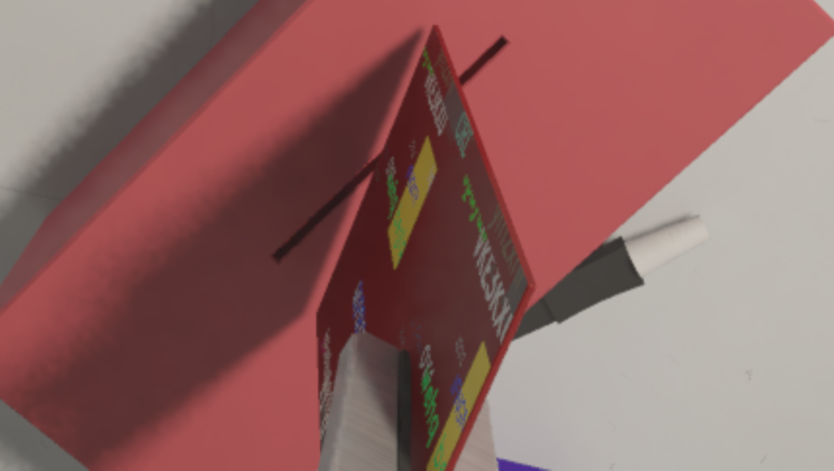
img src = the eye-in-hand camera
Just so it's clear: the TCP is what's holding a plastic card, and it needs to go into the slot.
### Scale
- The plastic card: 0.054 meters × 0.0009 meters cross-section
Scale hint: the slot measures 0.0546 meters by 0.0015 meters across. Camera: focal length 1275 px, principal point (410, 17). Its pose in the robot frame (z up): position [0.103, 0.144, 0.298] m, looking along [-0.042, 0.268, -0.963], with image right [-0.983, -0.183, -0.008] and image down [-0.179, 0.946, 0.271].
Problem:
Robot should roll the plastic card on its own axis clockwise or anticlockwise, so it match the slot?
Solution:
clockwise
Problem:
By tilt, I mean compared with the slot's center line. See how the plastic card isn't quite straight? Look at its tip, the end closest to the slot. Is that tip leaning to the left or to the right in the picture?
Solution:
Left
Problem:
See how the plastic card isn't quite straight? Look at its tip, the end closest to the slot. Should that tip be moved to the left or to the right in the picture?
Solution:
Right
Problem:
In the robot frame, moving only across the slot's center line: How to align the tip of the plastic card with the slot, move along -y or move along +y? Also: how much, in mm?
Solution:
2.5 mm -y
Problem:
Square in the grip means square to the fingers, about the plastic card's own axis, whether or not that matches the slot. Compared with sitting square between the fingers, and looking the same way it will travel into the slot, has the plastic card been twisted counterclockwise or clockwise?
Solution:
counterclockwise
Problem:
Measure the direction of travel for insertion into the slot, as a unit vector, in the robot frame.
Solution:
[0.00, 0.00, -1.00]
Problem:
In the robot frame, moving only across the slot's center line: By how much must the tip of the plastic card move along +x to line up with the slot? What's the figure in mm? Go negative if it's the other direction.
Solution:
-1.4
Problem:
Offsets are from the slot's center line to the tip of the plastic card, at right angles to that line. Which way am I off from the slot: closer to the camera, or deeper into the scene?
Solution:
Deeper into the scene.
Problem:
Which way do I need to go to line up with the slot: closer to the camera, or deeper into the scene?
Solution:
Closer to the camera.
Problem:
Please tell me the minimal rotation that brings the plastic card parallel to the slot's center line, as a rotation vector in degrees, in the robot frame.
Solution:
[0, 5, 0]
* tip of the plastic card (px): (375, 173)
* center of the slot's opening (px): (387, 152)
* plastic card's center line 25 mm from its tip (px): (385, 242)
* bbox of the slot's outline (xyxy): [275, 40, 504, 259]
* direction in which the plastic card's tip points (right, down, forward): [-0.09, -0.28, 0.96]
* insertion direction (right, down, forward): [0.01, -0.27, 0.96]
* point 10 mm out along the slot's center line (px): (385, 176)
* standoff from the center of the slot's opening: 3.7 mm
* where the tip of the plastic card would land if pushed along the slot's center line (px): (376, 165)
